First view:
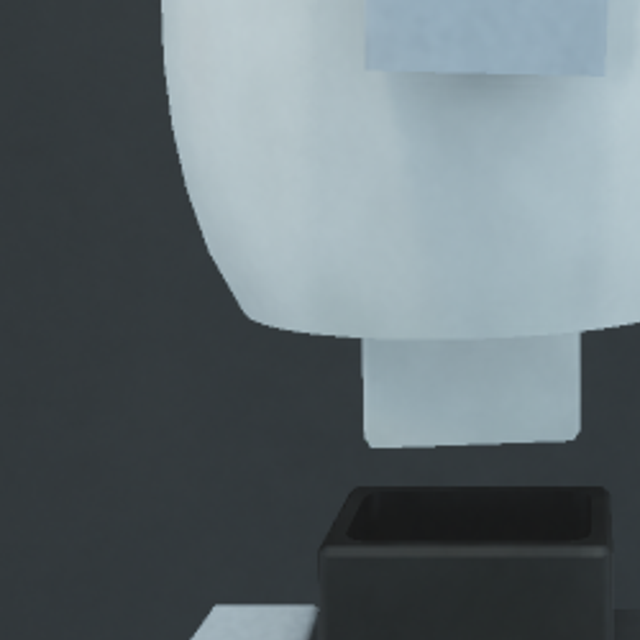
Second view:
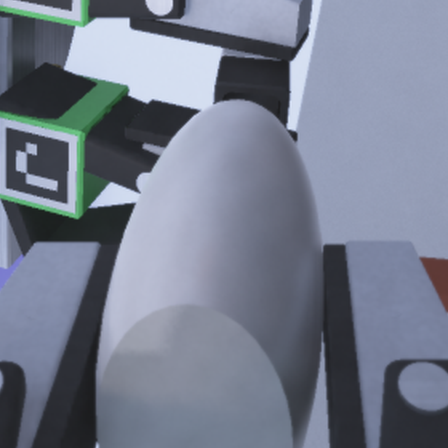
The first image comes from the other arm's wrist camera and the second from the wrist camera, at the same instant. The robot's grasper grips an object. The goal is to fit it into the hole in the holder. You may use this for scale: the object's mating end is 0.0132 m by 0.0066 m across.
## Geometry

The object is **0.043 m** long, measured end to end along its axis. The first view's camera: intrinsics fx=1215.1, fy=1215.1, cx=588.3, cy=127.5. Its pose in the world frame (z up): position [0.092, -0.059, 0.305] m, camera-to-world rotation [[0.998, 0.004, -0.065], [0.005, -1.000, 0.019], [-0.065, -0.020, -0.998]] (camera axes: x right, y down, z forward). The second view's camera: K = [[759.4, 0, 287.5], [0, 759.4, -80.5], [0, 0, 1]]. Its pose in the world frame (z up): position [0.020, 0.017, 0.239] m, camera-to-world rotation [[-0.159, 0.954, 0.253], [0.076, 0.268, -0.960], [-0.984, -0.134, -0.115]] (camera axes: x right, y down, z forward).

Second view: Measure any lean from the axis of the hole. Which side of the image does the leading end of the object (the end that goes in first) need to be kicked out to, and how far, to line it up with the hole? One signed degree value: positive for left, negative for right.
3°
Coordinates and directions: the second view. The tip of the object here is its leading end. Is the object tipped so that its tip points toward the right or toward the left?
Its tip points toward the right.
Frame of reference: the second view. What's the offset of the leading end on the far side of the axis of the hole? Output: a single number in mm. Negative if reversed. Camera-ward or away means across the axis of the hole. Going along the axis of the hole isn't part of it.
0.0
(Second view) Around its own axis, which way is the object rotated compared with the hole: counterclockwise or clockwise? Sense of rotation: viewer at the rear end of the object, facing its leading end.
counterclockwise
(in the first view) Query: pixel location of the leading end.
(473, 426)
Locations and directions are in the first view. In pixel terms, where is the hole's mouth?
(472, 514)
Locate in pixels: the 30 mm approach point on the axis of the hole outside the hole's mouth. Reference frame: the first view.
(470, 43)
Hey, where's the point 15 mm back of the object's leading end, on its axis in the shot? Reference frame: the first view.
(470, 193)
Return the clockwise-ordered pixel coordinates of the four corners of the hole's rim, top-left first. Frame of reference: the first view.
(367, 491), (590, 491), (590, 540), (341, 540)
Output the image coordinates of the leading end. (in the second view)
(247, 162)
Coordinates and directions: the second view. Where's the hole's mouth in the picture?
(248, 140)
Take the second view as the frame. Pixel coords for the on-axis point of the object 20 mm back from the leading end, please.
(228, 259)
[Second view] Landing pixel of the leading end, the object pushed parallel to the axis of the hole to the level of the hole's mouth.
(249, 140)
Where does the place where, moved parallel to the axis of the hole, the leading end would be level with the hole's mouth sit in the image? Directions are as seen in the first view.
(473, 513)
